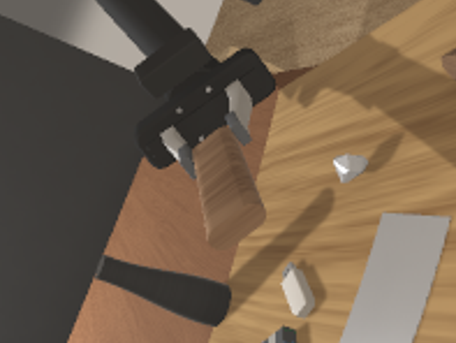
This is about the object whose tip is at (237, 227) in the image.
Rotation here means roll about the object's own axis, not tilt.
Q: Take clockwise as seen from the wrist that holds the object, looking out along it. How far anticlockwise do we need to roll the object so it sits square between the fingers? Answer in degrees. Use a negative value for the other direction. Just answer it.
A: 5
